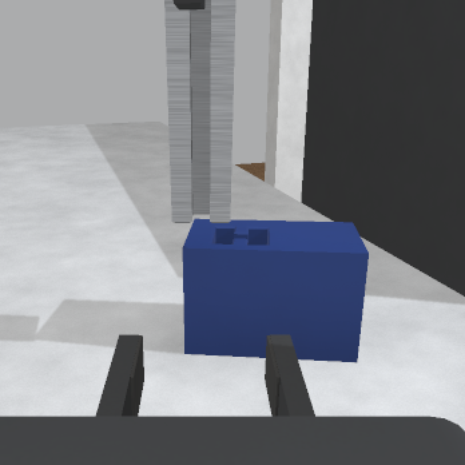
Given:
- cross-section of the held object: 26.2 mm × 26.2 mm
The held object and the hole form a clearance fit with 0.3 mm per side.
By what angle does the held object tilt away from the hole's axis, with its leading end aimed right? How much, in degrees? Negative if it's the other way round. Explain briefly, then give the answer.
Leading end at x=201, y=212
50 mm back along its center line: x=201, y=104
If it were straight, that would be at x=200, y=101
The difference has a component of 1.1 px right
At about 2.32 px/mm, that's 1.1 / 2.32 = 0.5 mm
Its top leans asin(0.5 / 50) = 1° that way, so its leading end points left
Final answer: -1
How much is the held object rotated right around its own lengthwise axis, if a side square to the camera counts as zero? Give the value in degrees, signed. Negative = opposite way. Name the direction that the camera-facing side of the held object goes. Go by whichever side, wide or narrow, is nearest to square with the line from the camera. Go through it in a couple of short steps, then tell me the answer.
Across its leading end, its midline runs from x=176, y=211 to x=227, y=212
Square to the camera, that would run from x=176, y=212 to x=227, y=211
So it's rolled about 2° left
Final answer: -2
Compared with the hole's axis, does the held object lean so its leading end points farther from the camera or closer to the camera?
farther
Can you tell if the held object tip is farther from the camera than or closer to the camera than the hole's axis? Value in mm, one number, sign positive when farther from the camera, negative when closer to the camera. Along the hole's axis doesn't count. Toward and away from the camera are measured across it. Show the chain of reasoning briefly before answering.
Leading end at x=201, y=212, hole at x=240, y=235
Gap along the axis ≈ 15.1 mm
Pushed straight in, it lands at x=202, y=242
Its miss has a component of 7.6 px closer to the camera
Scale that way ≈ 0.66 px/mm
Offset = 7.6 / 0.66 = 11.5 mm
Final answer: -11.5
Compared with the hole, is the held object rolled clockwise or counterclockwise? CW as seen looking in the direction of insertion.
counterclockwise
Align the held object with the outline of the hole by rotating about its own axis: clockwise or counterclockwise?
clockwise
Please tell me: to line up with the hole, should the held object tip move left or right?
right
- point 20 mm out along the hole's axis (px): x=241, y=195
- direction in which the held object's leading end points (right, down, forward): [0.00, 0.87, 0.49]
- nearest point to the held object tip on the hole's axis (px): x=241, y=205
